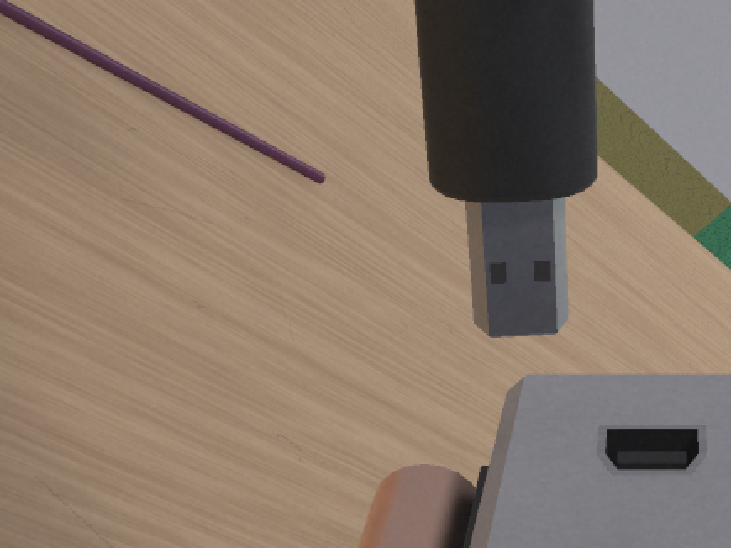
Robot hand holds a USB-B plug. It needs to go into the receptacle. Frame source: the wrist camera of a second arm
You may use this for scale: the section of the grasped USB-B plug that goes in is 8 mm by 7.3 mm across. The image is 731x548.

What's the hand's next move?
Turn the USB-B plug 8.6° clockwise, as seen from its rear end. Move the USB-B plug 11.2 mm to the right and 3.9 mm away from the viewer. Then push it straight in.
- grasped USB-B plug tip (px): (521, 320)
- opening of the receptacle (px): (652, 449)
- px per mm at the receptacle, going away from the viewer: 5.2
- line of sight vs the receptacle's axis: 61.6°
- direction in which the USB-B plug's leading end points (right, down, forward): [0.00, 0.90, 0.44]
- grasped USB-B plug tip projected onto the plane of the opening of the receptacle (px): (529, 473)
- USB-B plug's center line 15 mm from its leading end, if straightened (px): (512, 146)
